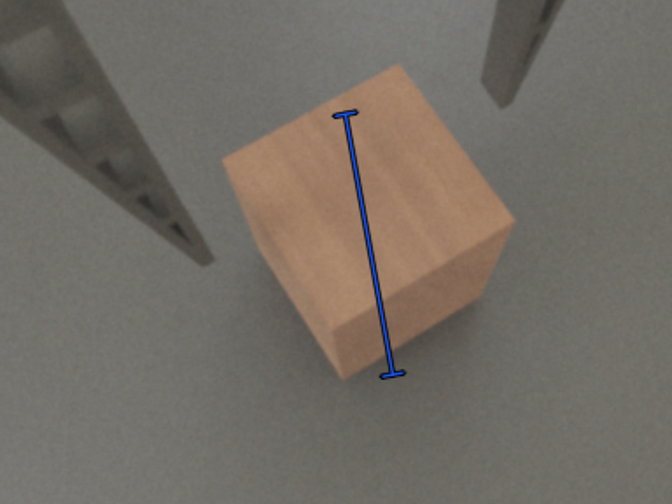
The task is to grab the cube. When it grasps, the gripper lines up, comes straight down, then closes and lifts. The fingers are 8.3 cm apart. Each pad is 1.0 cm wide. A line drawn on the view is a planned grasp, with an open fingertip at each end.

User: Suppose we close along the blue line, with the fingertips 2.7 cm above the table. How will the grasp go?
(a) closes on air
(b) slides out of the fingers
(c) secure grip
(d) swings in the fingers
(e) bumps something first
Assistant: c
